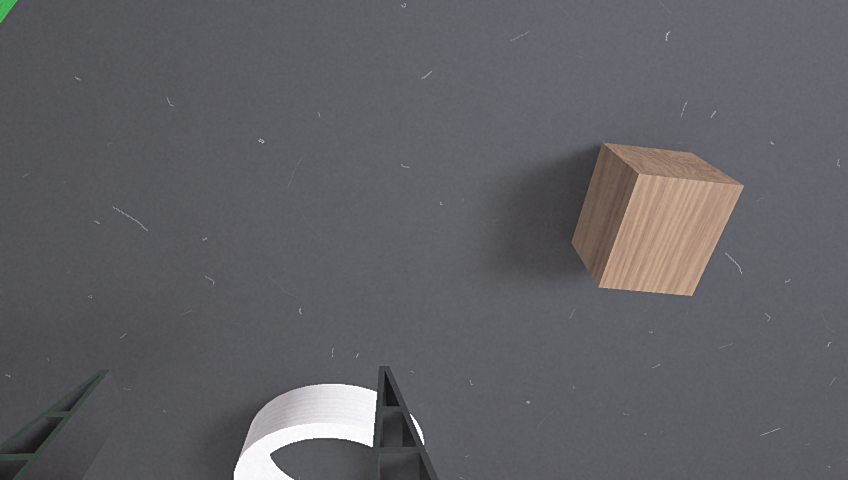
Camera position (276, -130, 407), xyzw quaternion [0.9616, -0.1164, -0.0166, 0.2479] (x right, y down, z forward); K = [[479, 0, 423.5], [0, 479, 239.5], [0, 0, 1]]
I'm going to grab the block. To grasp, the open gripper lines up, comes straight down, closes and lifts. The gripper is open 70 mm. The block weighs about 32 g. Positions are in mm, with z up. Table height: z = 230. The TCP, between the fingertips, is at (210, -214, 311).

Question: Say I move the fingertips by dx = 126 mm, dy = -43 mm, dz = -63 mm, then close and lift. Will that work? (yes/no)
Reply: no
